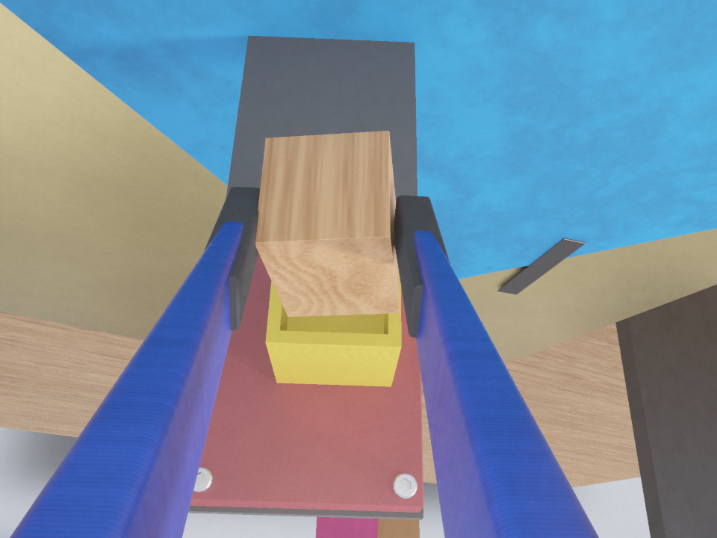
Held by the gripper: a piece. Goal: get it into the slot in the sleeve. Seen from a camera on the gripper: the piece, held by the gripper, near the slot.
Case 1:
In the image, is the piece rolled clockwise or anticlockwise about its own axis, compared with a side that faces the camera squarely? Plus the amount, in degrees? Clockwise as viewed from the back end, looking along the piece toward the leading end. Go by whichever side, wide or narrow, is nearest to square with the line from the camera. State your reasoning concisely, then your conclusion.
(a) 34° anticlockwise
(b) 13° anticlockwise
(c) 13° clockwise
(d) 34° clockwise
Across its leading end, its midline runs from x=291, y=268 to x=398, y=264
Square to the camera, that would run from x=292, y=279 to x=396, y=253
So it's rolled about 13° clockwise
=> c
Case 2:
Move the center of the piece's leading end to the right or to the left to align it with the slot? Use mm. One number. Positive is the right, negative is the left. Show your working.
Leading end at x=344, y=266, slot at x=336, y=283
Gap along the axis ≈ 13.6 mm
Pushed straight in, it lands at x=344, y=289
Its miss has a component of 7.8 px to the right
Scale that way ≈ 3.66 px/mm
Offset = 7.8 / 3.66 = 2.1 mm
=> -2.1
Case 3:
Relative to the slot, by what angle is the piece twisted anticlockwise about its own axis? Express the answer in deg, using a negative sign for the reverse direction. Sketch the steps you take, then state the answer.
Across its leading end, its midline runs from x=291, y=268 to x=398, y=264
Matched to the slot, that would run from x=291, y=268 to x=398, y=265
So it's rolled about 1° anticlockwise
=> 1
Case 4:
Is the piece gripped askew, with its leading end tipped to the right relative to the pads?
yes
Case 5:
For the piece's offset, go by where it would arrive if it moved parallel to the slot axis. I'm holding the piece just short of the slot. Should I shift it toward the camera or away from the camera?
I should shift it away from the camera.
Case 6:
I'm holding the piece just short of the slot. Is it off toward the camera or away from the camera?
It's off toward the camera.
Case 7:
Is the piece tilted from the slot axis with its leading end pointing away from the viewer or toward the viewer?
toward
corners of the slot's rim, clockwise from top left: x=287, y=235, x=388, y=239, x=388, y=334, x=279, y=330
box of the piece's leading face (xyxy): [288, 219, 399, 317]
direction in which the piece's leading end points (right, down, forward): [0.10, 0.49, 0.86]
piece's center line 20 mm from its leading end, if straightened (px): x=345, y=226
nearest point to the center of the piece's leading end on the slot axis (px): x=336, y=260
